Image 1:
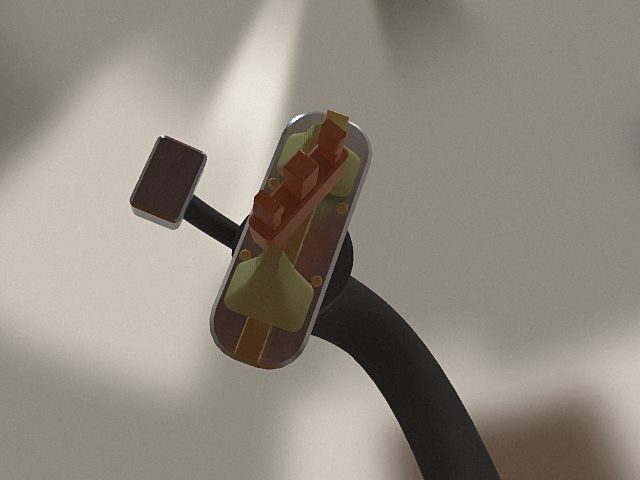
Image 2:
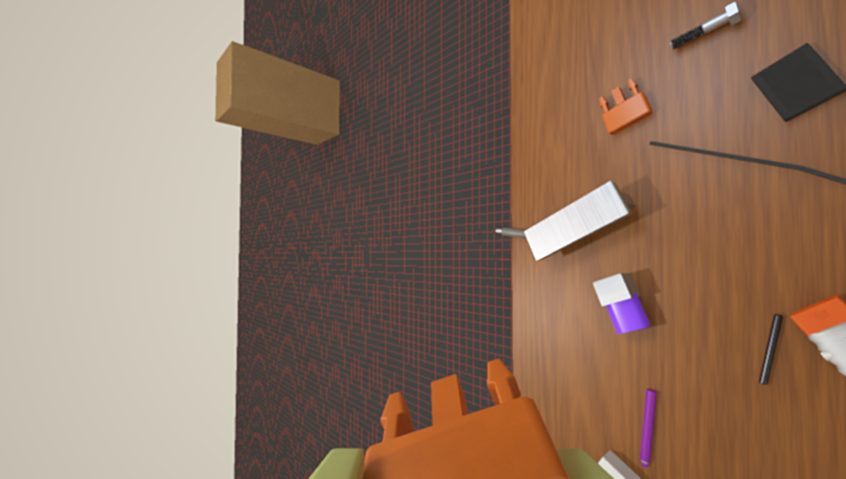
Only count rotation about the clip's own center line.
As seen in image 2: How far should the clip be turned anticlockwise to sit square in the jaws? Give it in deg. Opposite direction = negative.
-21
